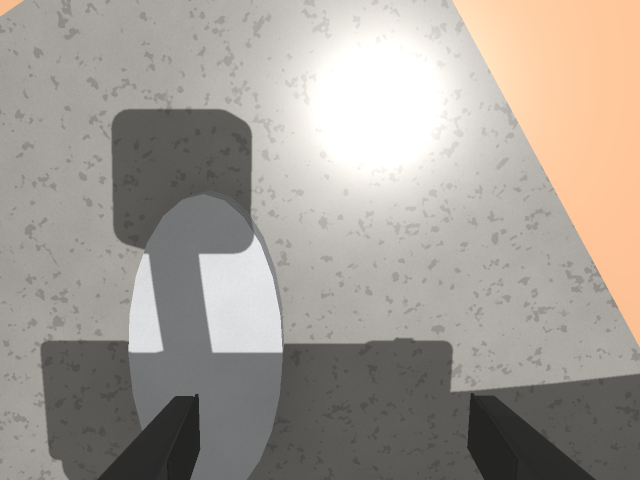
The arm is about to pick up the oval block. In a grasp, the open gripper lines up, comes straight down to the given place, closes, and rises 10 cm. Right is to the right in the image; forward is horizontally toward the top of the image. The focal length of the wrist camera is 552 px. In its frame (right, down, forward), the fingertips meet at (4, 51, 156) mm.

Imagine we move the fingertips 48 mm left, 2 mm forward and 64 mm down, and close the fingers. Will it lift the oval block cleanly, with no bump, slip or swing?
Yes.

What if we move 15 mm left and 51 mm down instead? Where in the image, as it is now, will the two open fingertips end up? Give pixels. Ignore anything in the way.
(185, 352) and (389, 352)

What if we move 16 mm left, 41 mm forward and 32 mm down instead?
(164, 254) and (398, 255)
